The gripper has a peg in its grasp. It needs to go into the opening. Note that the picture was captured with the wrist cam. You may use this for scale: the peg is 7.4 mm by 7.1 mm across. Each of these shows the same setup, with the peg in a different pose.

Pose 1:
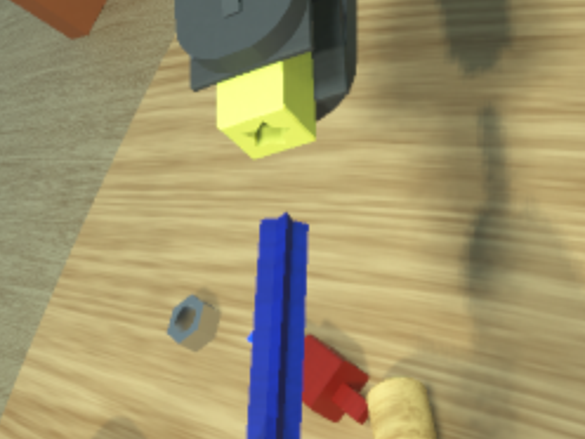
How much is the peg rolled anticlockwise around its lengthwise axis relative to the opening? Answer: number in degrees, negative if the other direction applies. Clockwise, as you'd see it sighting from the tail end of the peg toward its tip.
-17.0

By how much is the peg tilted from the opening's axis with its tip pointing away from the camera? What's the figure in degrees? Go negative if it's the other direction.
6.8

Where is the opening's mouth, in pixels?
(267, 135)

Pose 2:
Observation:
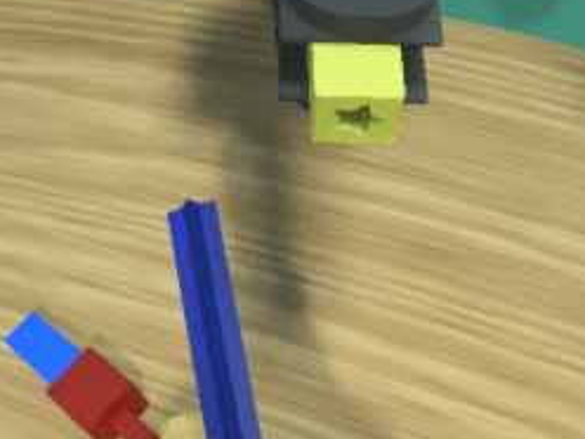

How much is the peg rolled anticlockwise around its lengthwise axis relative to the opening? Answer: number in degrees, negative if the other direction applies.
27.7

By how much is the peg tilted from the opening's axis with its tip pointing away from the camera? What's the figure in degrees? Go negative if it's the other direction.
-2.6

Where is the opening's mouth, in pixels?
(356, 120)

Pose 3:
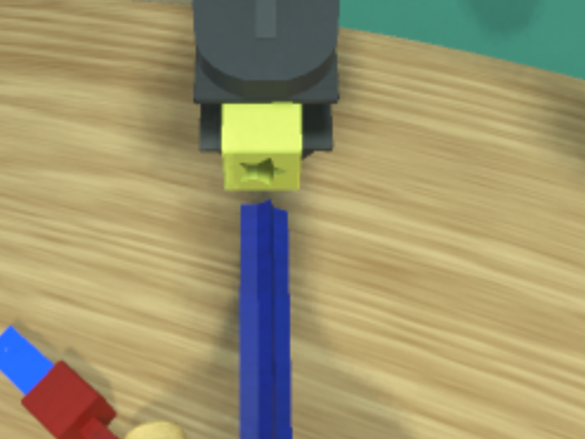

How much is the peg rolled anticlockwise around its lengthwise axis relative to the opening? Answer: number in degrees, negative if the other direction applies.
0.0

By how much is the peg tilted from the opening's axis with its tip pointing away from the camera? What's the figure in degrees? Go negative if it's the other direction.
0.0

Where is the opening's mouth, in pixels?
(261, 171)

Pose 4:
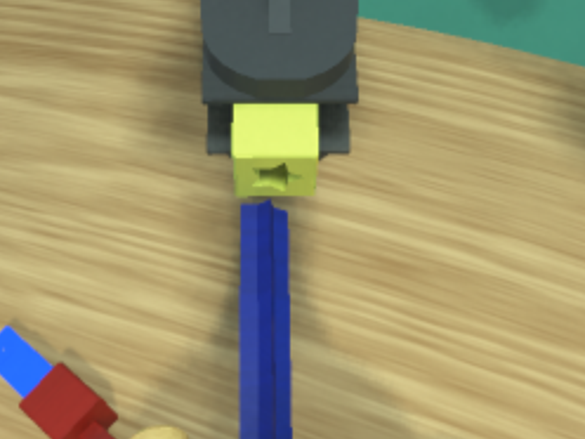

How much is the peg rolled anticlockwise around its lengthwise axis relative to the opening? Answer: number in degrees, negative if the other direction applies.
0.0

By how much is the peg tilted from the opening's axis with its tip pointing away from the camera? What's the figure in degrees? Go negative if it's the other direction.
1.0

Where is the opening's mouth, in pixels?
(275, 177)

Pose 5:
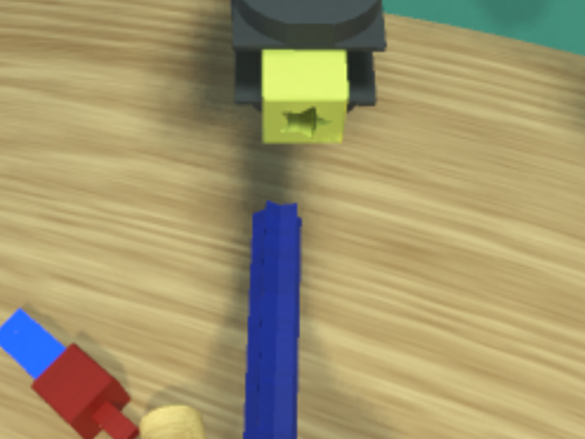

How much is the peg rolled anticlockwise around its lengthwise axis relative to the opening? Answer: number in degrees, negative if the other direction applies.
-25.8

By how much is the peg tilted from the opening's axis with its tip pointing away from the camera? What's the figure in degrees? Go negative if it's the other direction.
0.2

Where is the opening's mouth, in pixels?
(304, 122)

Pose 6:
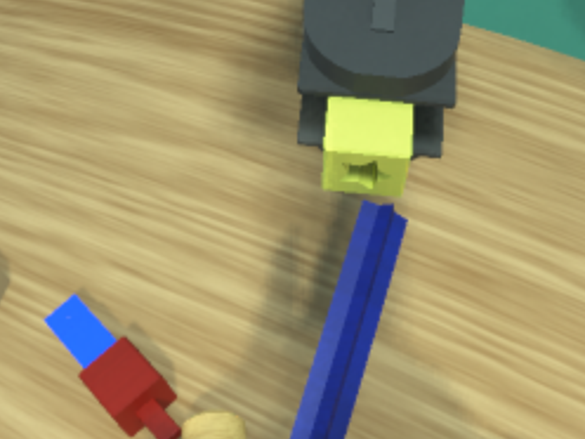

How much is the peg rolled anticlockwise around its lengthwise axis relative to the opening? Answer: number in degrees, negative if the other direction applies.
-1.6

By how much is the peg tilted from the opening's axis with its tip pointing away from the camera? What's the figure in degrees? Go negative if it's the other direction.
-2.2

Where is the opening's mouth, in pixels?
(364, 174)

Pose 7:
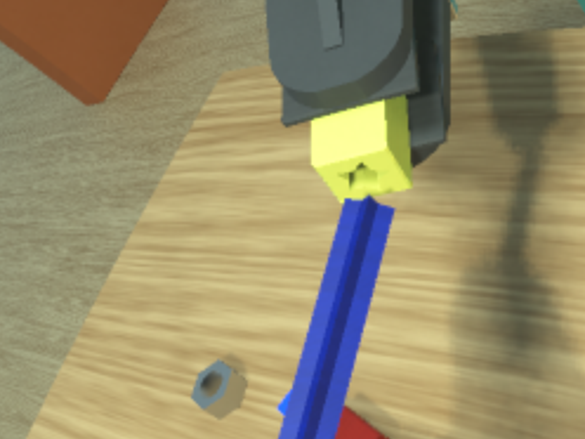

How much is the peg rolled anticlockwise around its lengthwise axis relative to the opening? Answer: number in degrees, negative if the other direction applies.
-2.2

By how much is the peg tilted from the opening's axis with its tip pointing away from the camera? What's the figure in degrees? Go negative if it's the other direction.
-7.9

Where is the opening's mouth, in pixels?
(363, 177)

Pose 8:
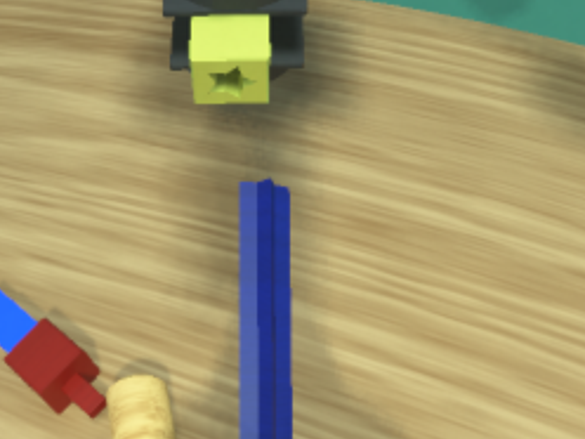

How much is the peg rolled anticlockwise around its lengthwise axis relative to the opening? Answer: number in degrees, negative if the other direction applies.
0.0

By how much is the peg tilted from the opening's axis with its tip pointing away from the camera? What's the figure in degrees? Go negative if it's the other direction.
-9.8

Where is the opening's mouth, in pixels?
(230, 82)
